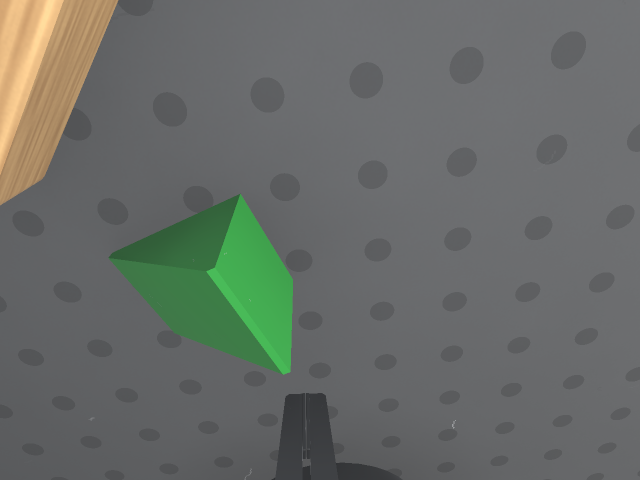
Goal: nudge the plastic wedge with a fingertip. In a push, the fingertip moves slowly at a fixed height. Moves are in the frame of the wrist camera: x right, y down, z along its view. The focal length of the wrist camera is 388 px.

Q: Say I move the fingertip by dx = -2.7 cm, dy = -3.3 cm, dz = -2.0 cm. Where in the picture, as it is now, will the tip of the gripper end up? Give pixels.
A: (214, 316)

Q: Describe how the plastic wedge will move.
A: It slides, and turns clockwise by about 20° (seen from above).
